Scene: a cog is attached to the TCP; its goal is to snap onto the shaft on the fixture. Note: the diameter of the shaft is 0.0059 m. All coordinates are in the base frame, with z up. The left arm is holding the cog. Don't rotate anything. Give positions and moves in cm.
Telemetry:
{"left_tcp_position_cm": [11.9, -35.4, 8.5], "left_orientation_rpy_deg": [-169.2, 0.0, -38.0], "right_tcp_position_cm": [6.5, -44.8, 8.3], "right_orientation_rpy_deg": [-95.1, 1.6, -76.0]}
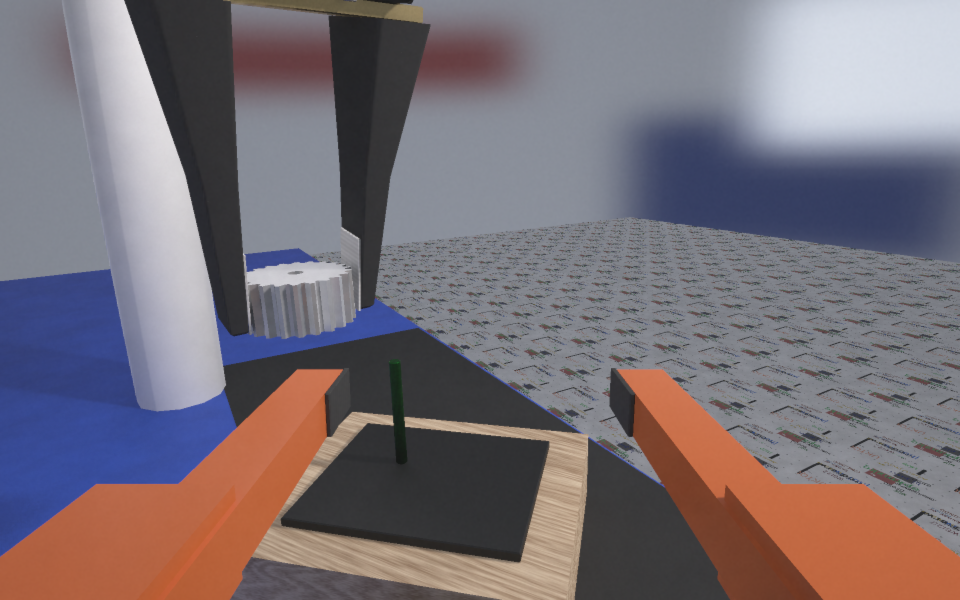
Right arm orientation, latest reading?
[-95.1, 1.6, -76.0]

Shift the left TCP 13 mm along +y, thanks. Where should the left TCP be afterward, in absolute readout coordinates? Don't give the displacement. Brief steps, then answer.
Now at [11.9, -35.4, 8.5]
Move by [0.0, 1.3, 0.0]
x: 11.9 + 0.0 = 11.9
y: -35.4 + 1.3 = -34.1
z: 8.5 + 0.0 = 8.5
Final answer: [11.9, -34.1, 8.5]
